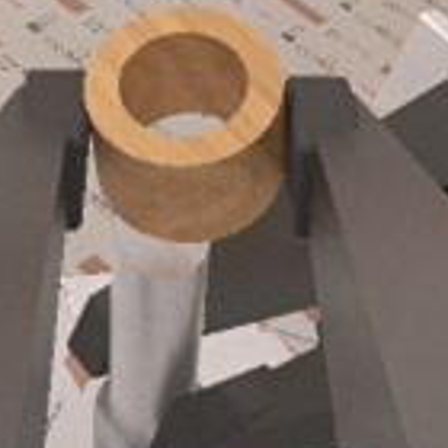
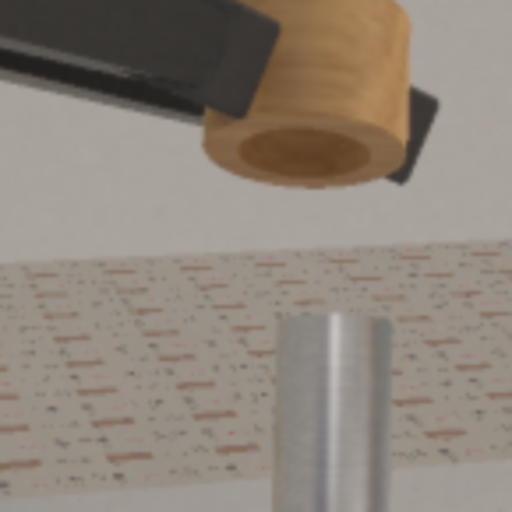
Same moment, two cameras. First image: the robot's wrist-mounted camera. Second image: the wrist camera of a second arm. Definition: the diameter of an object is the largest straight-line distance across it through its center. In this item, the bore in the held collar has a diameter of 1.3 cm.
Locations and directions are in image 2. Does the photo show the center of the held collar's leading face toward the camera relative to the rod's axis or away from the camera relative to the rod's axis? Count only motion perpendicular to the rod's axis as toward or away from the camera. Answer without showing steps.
toward

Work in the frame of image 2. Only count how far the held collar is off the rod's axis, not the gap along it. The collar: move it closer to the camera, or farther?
Farther

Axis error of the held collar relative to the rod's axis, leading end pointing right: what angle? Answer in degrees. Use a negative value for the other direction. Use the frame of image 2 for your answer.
-1

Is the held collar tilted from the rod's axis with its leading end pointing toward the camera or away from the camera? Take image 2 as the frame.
toward
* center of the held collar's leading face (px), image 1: (190, 163)
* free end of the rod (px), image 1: (161, 236)
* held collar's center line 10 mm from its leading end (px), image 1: (185, 105)
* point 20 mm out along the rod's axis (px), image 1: (166, 125)
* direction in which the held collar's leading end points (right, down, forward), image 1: [0.07, 0.71, 0.70]
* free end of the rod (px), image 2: (334, 324)
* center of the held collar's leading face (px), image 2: (303, 153)
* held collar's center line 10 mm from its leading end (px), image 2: (308, 58)
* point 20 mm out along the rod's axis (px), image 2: (338, 123)
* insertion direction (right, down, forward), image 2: [-0.02, 0.99, -0.16]
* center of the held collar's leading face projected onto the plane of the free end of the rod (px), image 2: (300, 322)
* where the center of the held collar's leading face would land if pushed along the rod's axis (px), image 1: (183, 253)
